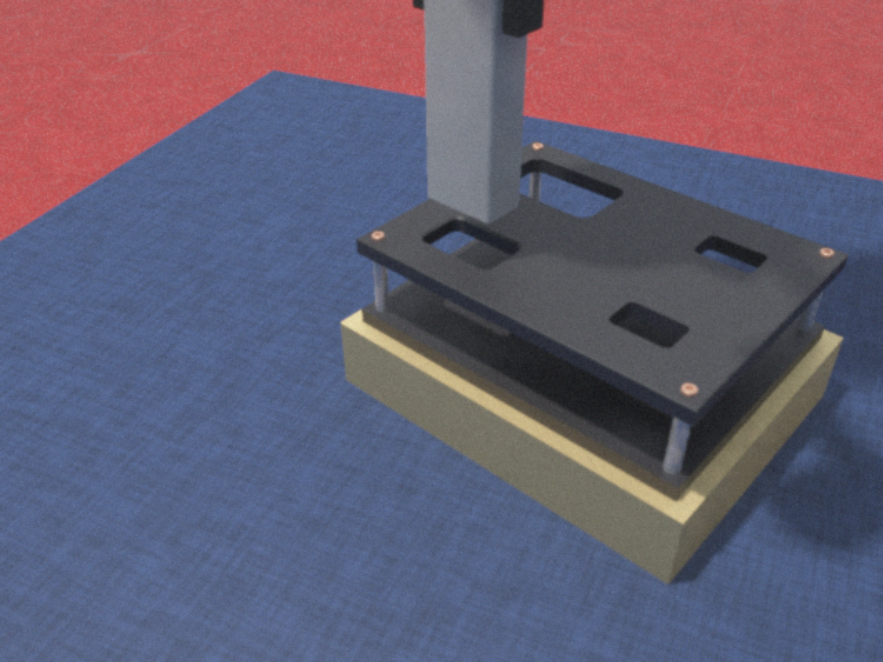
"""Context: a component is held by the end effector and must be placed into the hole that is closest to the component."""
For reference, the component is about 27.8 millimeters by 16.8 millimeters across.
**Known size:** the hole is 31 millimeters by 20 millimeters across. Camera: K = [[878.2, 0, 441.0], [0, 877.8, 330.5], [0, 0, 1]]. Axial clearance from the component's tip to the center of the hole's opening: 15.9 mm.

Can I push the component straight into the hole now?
Yes. It's lined up and straight, so slide it straight in.
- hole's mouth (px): (470, 241)
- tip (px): (472, 200)
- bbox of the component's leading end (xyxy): [425, 178, 521, 224]
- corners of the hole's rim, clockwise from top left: (417, 237), (455, 215), (523, 245), (486, 270)
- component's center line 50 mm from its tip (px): (475, 53)
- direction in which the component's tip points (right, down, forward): [0.01, 0.79, 0.61]
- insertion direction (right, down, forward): [0.01, 0.79, 0.61]
